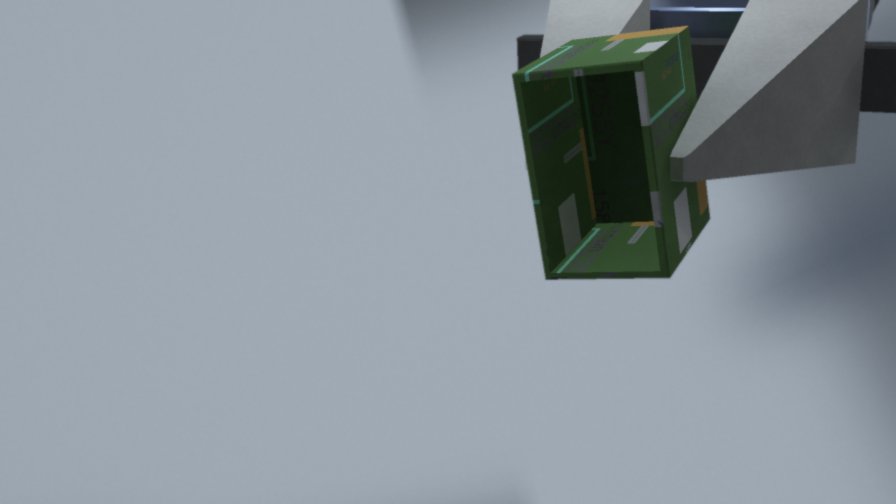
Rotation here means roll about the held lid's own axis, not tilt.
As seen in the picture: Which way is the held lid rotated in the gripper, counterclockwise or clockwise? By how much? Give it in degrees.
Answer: Counterclockwise, 8°

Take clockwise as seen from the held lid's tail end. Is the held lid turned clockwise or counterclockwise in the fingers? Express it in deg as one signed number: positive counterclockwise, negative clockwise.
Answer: -8

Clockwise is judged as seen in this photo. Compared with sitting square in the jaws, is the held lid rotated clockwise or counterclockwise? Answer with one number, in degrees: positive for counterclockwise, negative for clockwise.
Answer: 8
